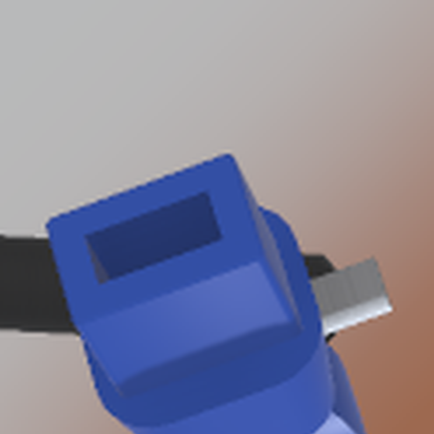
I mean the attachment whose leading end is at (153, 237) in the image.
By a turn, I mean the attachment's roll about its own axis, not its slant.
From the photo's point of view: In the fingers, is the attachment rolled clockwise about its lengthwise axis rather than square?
no
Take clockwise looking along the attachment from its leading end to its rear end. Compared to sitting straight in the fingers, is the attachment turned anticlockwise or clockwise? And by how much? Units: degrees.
anticlockwise, 23.6 deg
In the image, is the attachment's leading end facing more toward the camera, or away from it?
toward
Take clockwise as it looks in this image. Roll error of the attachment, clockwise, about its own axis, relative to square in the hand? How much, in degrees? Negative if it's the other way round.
-23.6
